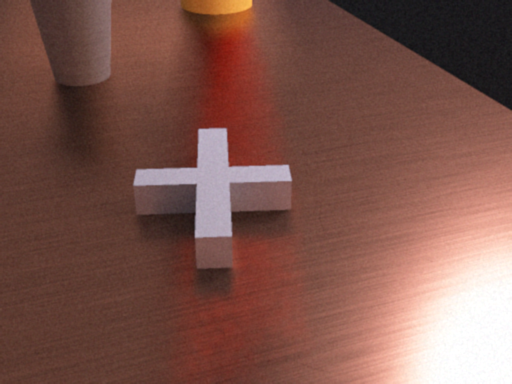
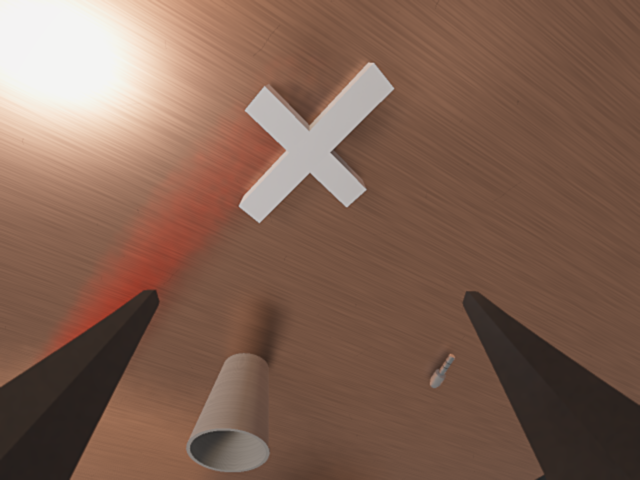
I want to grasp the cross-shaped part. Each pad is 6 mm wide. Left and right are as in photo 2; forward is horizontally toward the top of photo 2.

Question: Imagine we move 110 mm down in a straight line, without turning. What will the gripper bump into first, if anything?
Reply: Nothing
